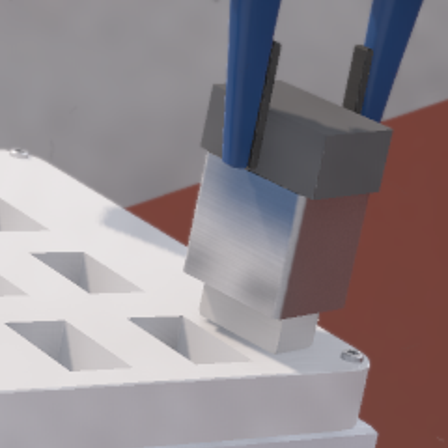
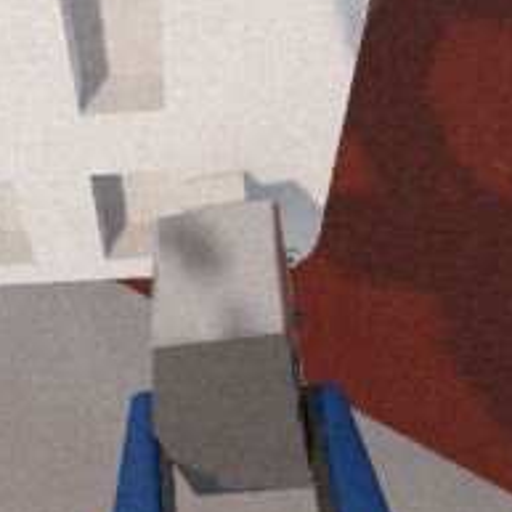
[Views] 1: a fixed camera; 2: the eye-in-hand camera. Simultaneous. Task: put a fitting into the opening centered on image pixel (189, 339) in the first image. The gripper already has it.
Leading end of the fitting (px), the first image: [254, 331]
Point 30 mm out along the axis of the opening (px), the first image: [217, 197]
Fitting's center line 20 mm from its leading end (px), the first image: [273, 240]
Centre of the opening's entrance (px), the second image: [133, 218]
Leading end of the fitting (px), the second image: [222, 213]
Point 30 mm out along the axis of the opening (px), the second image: [136, 355]
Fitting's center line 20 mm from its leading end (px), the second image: [228, 303]
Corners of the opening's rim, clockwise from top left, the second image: [89, 175], [168, 170], [172, 256], [104, 260]
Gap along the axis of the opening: 0.7 mm
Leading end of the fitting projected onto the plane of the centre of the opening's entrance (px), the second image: [221, 210]
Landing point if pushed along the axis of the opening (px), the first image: [253, 334]
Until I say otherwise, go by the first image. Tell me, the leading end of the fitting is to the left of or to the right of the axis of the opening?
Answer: Right
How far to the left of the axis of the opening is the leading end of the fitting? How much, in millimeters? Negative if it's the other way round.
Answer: -12.6
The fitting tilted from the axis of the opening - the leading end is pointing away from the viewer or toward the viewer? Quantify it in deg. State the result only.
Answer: 2° away
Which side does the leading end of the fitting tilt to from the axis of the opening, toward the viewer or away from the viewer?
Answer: Away
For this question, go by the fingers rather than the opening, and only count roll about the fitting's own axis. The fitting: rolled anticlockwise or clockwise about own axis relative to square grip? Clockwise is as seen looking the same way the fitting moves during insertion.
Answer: Anticlockwise
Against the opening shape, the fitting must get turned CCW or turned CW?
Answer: CW
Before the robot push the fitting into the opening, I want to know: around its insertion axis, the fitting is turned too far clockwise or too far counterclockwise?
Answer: Too far counterclockwise
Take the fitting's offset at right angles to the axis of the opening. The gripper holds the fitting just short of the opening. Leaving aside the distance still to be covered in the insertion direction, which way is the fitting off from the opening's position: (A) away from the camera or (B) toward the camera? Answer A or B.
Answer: A
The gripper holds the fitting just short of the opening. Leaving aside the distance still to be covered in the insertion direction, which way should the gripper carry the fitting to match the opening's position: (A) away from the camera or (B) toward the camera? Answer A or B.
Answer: B
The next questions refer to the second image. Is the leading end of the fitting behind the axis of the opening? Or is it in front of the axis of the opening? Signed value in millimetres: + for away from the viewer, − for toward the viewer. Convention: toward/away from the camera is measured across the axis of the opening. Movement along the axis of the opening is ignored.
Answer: -0.8
